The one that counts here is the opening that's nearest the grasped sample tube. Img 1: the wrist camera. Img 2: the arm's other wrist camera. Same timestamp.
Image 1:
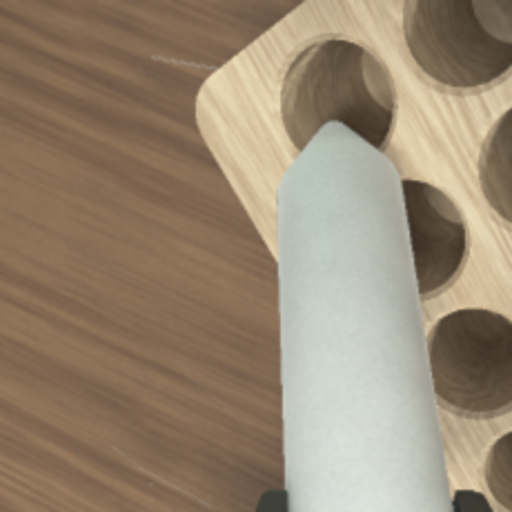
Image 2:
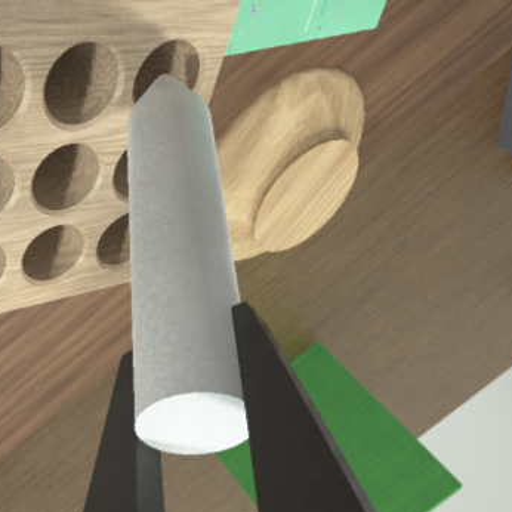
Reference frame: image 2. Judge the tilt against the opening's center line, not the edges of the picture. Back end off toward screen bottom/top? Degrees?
Toward screen bottom, 22°

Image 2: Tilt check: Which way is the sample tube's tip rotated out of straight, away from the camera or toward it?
The tip is rotated 22° away from the camera.

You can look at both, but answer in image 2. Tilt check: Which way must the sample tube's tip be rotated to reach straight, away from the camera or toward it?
The tip must be rotated 22° toward the camera.

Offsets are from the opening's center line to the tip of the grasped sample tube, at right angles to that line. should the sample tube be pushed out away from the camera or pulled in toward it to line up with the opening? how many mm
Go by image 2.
pushed out away from the camera, 4.5 mm

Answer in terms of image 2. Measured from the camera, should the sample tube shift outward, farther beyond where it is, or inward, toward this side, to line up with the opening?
Outward
